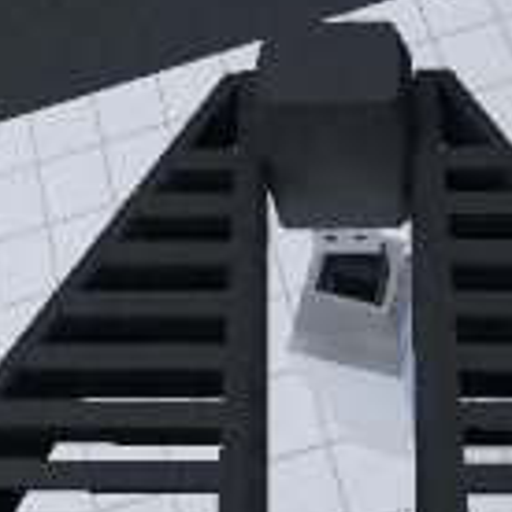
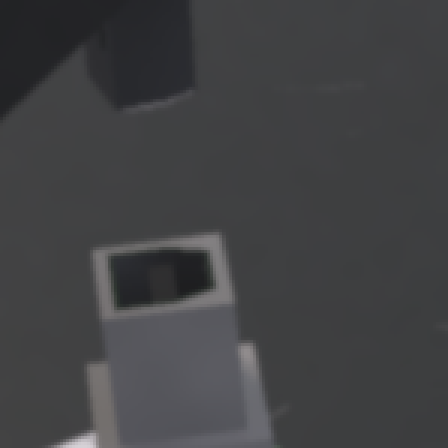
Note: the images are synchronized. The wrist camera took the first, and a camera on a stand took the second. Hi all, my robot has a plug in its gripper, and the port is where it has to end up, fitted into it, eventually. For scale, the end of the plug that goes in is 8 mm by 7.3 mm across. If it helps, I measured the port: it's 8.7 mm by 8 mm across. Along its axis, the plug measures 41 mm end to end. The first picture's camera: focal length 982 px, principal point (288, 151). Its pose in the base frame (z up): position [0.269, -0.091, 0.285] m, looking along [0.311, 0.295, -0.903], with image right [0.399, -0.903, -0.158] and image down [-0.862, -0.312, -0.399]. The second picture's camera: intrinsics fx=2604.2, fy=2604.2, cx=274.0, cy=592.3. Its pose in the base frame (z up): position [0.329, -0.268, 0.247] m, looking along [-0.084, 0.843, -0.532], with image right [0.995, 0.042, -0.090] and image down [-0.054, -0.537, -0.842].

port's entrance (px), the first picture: (355, 268)
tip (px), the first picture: (347, 226)
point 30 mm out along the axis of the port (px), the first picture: (354, 197)
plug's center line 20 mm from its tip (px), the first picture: (340, 160)
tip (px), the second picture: (143, 87)
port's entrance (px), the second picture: (162, 275)
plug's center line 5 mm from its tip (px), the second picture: (139, 31)
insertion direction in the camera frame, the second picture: [0.08, 0.79, 0.61]
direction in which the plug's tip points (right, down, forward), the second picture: [0.04, 0.81, 0.58]
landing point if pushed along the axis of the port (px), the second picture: (165, 268)
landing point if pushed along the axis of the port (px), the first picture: (348, 263)
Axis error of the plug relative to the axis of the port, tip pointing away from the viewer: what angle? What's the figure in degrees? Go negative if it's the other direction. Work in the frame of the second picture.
-2
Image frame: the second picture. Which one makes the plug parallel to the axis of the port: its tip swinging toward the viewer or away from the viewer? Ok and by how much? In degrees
2 degrees away
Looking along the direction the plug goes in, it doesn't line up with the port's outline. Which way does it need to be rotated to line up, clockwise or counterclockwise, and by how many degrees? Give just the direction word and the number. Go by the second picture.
clockwise 14
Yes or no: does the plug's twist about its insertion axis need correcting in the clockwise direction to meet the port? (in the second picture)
Yes
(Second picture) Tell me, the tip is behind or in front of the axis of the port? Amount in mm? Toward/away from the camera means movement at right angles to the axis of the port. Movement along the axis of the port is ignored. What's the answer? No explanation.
1.1 mm behind
